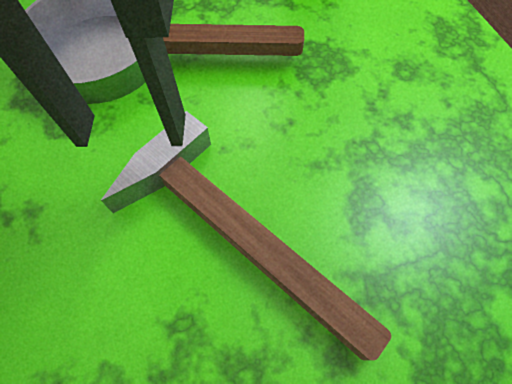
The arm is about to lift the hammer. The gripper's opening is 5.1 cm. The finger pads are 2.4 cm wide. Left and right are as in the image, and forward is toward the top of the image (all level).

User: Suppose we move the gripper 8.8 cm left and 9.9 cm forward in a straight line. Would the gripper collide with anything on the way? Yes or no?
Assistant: No
